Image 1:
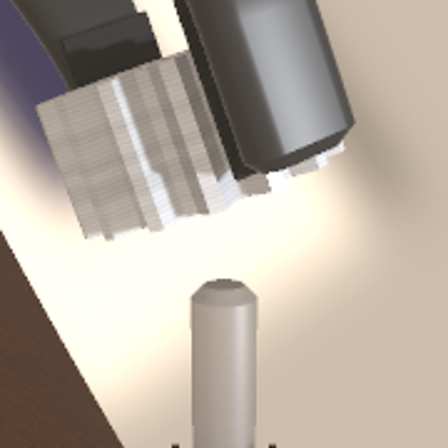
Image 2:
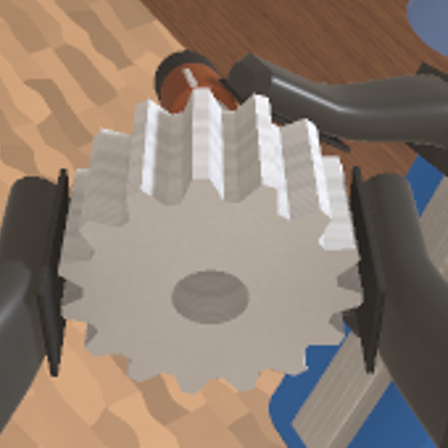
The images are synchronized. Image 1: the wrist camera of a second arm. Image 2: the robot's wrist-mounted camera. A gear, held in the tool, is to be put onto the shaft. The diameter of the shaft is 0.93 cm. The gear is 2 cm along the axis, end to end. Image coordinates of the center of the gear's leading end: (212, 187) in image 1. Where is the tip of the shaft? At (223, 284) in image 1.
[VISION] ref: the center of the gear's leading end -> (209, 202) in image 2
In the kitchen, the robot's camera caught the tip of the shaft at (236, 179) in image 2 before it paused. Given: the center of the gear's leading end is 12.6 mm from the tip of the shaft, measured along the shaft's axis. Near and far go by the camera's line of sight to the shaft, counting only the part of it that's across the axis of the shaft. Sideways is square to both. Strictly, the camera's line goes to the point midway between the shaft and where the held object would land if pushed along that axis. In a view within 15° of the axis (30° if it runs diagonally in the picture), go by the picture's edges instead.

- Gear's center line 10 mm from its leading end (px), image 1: (189, 121)
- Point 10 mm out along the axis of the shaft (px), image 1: (223, 214)
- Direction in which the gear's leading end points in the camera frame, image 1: [0.32, 0.91, 0.26]
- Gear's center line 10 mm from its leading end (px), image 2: (209, 249)
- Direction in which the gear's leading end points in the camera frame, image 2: [-0.01, -0.44, 0.90]
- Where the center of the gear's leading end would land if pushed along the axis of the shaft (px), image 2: (196, 171)
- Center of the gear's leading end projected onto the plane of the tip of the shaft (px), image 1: (213, 272)
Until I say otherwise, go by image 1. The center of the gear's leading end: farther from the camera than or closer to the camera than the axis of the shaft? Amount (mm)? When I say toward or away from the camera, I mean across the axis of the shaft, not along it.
6.4 mm farther
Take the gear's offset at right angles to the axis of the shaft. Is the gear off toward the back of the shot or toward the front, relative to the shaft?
Toward the back
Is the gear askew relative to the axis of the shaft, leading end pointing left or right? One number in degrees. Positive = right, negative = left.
+19
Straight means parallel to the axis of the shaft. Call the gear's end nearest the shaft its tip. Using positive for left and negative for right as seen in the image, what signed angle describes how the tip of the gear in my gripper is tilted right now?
-19°
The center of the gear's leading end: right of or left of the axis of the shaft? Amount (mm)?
1.6 mm left
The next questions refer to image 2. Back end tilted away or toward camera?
away
